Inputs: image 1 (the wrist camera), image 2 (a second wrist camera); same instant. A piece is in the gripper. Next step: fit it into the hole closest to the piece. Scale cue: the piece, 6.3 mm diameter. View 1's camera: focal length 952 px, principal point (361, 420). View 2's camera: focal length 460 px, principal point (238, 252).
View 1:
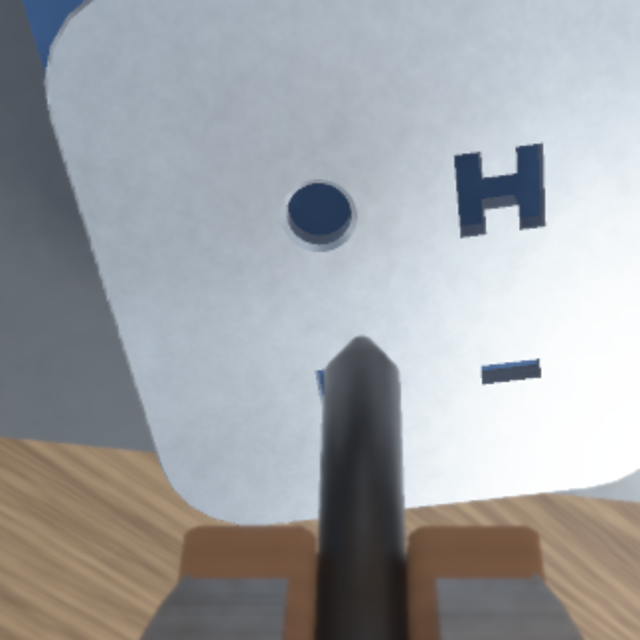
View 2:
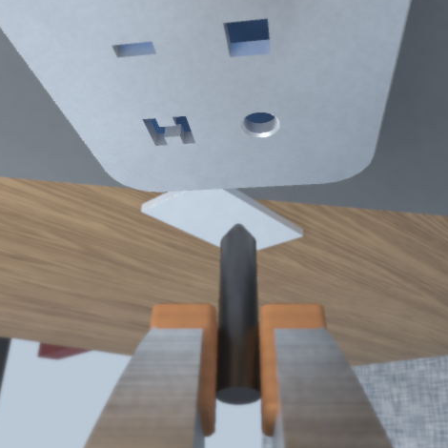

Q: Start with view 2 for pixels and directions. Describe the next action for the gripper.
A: Tilt the piece's tail end 17° to the far side, pivoting on its leading end. Shift the piece 0.0040 m right and 0.0019 m to the far side. Then guide it straight in.
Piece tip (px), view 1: (361, 344)
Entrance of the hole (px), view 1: (318, 216)
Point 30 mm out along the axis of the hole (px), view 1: (312, 361)
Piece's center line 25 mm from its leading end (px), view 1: (361, 610)
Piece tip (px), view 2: (238, 227)
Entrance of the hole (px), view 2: (260, 125)
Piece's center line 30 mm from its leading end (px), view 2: (238, 387)
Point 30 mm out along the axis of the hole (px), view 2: (260, 262)
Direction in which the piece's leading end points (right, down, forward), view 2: [0.00, -0.77, 0.63]
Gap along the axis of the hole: 0.0239 m
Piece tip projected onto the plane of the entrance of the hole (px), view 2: (240, 119)
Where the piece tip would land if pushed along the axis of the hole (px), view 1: (357, 233)
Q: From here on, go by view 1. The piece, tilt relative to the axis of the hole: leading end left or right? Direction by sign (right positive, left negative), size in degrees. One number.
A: 1
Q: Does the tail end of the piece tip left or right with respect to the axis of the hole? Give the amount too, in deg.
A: Left, 1°
